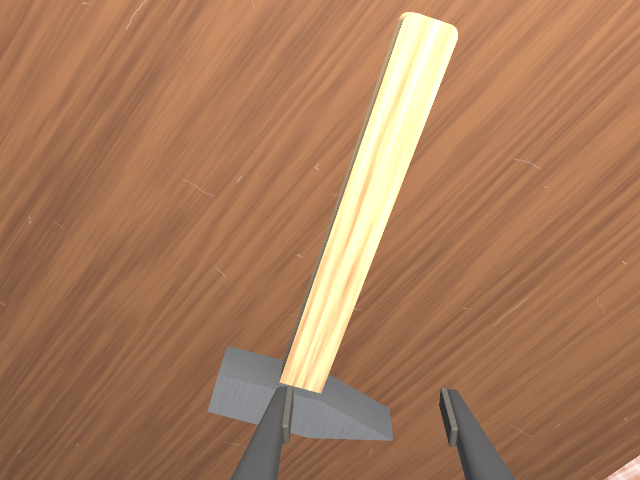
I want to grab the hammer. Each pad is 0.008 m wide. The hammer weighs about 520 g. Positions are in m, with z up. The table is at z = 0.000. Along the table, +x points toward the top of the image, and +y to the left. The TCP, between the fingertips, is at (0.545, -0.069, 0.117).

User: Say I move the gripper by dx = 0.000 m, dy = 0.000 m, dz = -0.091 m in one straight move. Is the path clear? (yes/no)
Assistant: yes
